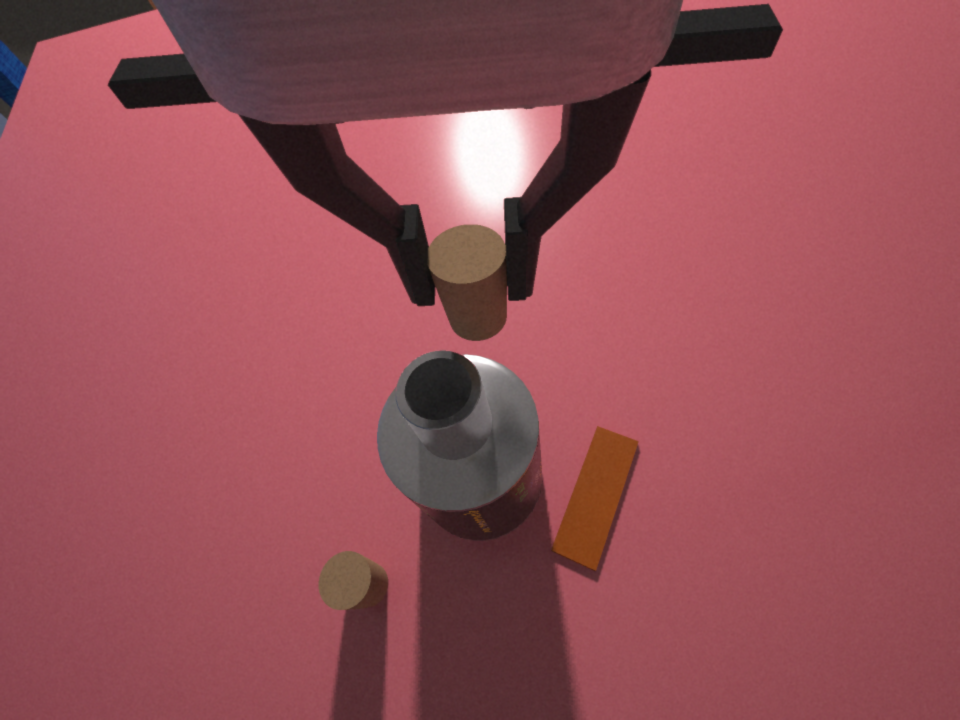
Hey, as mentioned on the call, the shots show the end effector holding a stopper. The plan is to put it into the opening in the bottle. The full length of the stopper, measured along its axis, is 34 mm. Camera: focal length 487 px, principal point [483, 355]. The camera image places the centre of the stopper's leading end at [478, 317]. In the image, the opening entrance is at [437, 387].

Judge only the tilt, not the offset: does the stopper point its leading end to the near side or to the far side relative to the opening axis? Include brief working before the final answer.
If it were straight, the stopper would be seen about 34° from end-on
It's seen about 37° from end-on
Its top leans 37 - 34 = 3° to the far side, so its leading end points to the near side
Answer: near side

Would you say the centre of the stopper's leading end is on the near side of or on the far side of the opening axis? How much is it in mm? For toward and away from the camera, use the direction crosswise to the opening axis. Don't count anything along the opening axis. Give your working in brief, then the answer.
Leading end at [478, 317], opening at [437, 387]
Gap along the axis ≈ 3.1 mm
Pushed straight in, it lands at [479, 321]
Its miss has a component of 49.2 px to the far side
Scale that way ≈ 2.37 px/mm
Offset = 49.2 / 2.37 = 20.8 mm
Answer: far side, 20.8 mm

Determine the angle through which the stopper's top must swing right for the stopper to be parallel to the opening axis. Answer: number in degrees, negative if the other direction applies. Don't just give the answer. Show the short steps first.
Leading end at [478, 317]
30 mm back along its center line: [467, 260]
If it were straight, that would be at [465, 264]
The difference has a component of 3.4 px right
At about 3.16 px/mm, that's 3.4 / 3.16 = 1.1 mm
Its top leans asin(1.1 / 30) = 2° that way, so its leading end points left
Answer: -2

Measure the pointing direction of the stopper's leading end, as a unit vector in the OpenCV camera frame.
[0.10, 0.53, 0.84]
